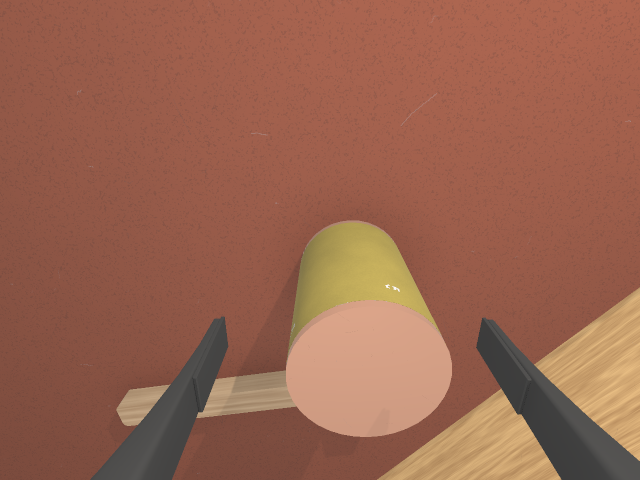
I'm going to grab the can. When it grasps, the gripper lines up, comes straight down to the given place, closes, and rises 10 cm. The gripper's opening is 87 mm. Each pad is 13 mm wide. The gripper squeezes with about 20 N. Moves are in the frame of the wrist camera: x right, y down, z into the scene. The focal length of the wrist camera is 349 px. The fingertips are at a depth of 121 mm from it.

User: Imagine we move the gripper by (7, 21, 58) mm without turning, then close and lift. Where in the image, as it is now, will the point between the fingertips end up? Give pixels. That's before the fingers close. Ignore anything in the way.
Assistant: (354, 343)

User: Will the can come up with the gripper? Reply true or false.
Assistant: true

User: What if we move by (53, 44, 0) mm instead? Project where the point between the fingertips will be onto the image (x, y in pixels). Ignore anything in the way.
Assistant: (505, 459)

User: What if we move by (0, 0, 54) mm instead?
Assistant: (342, 303)

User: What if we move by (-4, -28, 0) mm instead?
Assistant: (341, 252)

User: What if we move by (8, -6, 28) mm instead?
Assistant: (366, 300)
